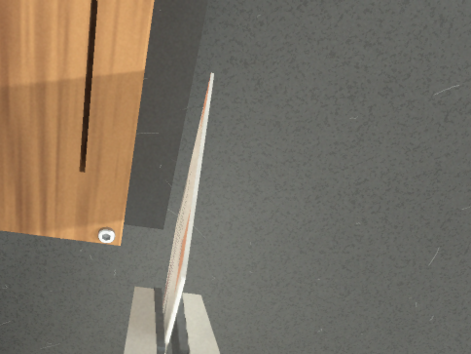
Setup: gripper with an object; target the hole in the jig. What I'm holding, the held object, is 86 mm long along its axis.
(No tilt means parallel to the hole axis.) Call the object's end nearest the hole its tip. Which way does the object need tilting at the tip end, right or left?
Left
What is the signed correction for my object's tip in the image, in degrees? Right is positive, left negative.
-6°
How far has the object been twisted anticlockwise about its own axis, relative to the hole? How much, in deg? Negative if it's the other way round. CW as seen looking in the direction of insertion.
-1
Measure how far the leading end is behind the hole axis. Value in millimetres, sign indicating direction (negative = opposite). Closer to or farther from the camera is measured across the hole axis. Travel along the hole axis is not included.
13.2
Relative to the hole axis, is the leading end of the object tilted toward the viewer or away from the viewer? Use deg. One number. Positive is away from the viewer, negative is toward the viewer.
0
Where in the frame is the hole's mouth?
(87, 94)
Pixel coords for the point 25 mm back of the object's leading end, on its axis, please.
(186, 202)
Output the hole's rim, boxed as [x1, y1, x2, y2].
[79, 1, 97, 171]
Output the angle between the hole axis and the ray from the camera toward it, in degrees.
28
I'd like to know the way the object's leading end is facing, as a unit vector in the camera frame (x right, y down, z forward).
[0.12, -0.68, 0.72]
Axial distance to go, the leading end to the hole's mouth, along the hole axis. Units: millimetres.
6.7 mm
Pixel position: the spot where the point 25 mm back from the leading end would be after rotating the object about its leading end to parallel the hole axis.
(195, 204)
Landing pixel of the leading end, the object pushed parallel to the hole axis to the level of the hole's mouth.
(193, 144)
